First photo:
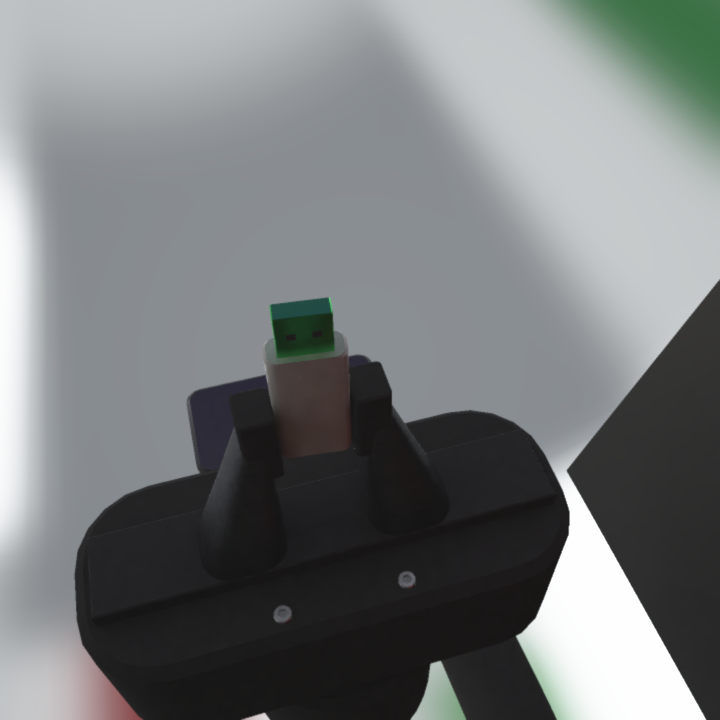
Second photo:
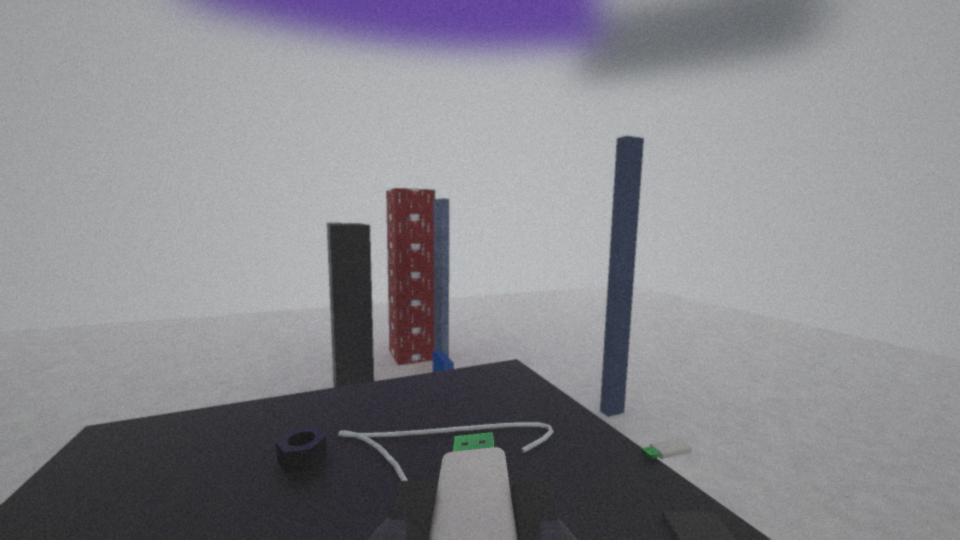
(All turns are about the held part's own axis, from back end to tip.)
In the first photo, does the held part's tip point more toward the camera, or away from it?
Toward
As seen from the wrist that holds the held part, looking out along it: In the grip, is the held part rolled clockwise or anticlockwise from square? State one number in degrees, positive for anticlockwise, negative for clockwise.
7
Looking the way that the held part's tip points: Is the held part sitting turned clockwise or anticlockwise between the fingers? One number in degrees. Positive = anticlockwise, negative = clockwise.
7
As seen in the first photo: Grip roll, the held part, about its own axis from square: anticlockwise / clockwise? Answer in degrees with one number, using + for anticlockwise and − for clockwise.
-7
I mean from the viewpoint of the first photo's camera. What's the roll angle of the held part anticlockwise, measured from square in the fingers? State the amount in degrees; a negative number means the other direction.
-7
